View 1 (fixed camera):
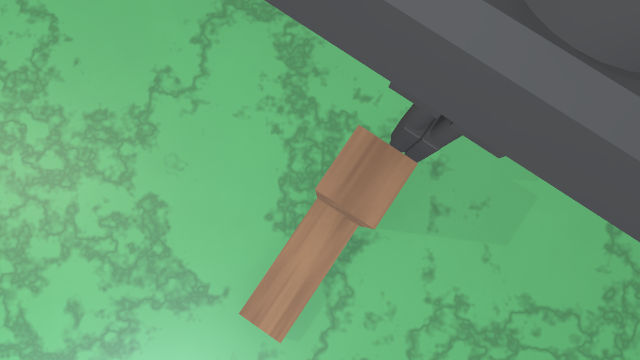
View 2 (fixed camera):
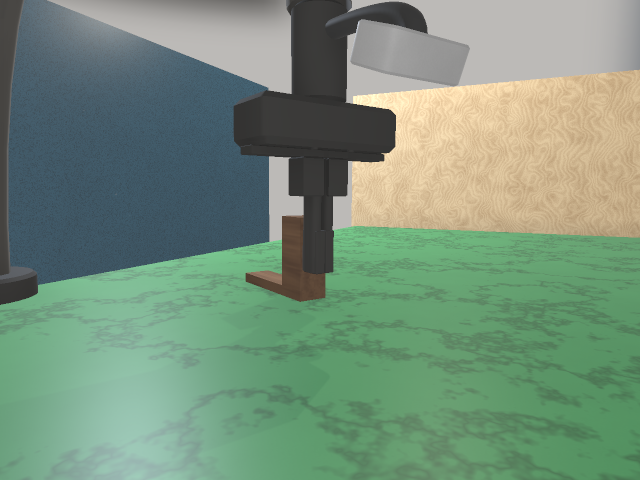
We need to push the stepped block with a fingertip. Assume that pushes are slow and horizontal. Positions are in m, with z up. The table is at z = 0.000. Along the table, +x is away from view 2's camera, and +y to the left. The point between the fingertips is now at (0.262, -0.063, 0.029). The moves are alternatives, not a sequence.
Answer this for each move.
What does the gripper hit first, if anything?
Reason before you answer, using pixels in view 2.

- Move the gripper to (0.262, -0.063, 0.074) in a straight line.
Path of the gripper's tip: (317, 271) to (318, 215)
Height above the table: 0.029 m to 0.074 m
Nothing is in the way.
Answer: Nothing

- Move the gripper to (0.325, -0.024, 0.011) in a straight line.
Path of the gripper's tip: (317, 271) to (276, 278)
Height above the table: 0.029 m to 0.011 m
After 0.012 m, a finger hits the stepped block at (305, 231).
Answer: The stepped block
